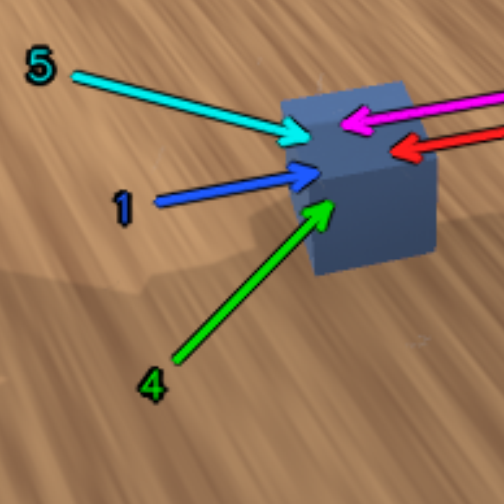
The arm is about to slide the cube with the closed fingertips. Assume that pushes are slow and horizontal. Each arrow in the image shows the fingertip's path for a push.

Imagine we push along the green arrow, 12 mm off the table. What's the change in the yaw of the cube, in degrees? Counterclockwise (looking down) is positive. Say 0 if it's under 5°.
0
